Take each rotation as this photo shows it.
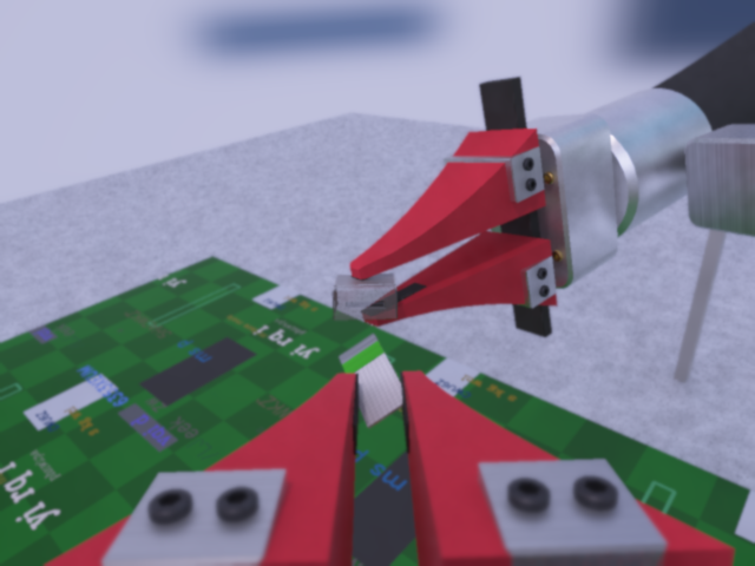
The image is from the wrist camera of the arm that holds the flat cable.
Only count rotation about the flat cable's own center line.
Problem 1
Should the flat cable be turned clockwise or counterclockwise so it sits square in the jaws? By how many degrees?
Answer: Clockwise, 28.7°
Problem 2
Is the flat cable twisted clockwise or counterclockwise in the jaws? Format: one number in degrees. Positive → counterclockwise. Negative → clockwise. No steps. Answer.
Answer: 28.7
